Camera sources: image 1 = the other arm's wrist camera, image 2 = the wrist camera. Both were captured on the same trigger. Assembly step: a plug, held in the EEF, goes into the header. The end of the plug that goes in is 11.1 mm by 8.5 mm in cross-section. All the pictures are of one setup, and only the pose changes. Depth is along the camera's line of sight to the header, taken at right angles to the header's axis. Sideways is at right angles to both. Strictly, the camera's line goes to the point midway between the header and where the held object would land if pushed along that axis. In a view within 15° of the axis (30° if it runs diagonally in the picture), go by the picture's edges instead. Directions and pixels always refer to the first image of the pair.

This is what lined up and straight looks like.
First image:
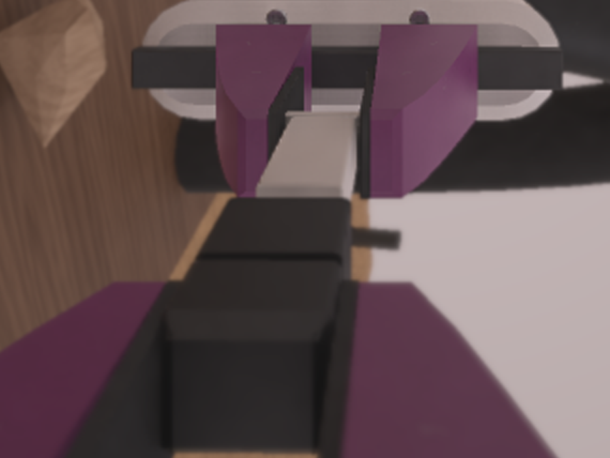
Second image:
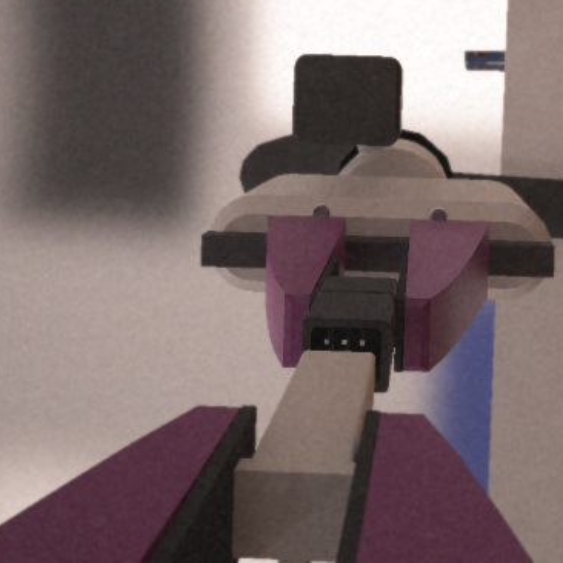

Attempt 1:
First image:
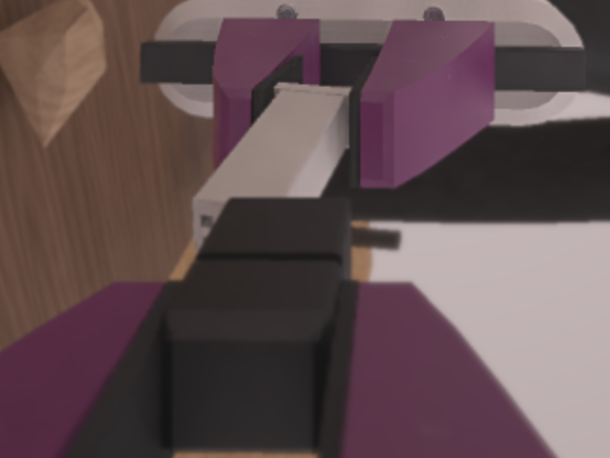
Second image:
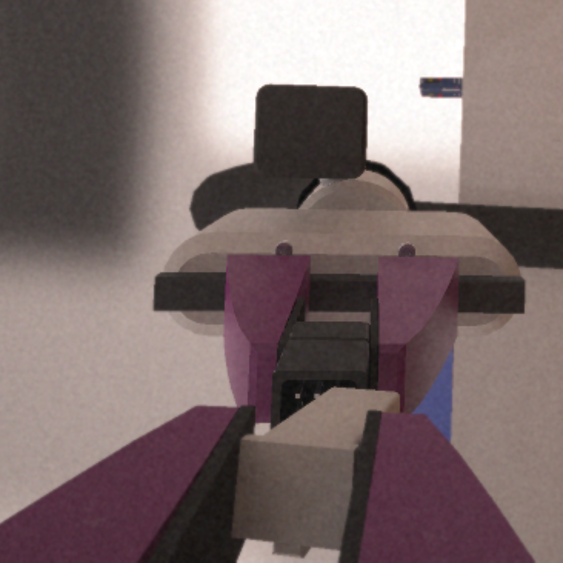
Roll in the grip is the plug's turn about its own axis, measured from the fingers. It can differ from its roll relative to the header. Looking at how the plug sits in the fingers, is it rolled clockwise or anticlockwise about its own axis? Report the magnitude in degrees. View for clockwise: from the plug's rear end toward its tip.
0°

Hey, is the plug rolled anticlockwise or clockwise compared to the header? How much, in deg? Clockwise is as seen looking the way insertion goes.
0°

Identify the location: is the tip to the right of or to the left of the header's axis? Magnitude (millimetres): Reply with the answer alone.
Left, 6.5 mm
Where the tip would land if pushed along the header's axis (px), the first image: (228, 248)

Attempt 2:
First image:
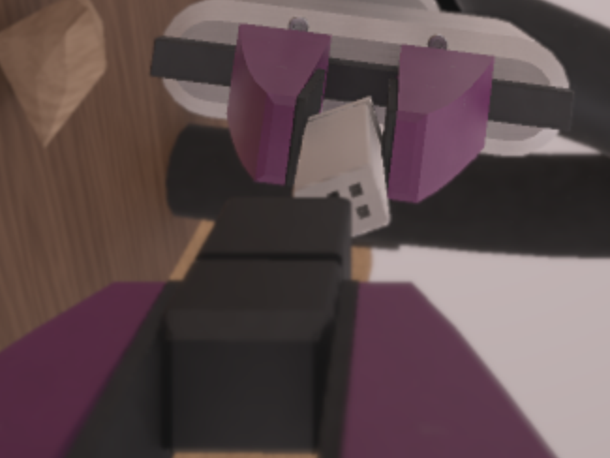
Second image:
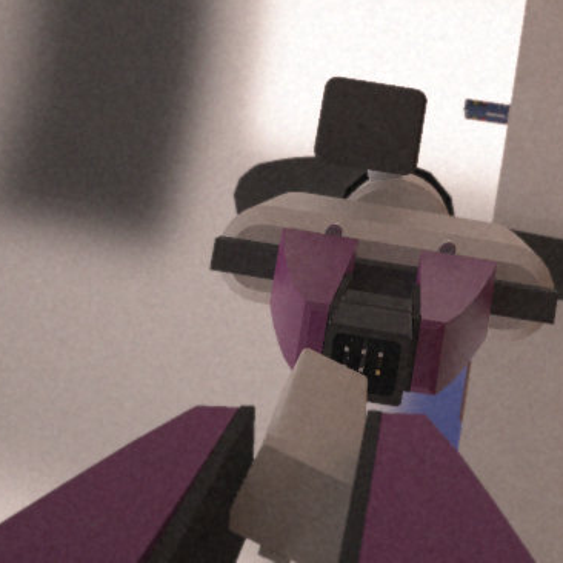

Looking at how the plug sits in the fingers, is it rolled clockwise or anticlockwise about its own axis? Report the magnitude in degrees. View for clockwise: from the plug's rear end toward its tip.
Clockwise, 25°

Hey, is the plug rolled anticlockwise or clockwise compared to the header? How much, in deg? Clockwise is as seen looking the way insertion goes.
Clockwise, 18°

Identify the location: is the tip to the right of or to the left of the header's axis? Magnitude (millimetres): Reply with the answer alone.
Right, 4.9 mm
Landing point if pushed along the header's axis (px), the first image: (332, 250)
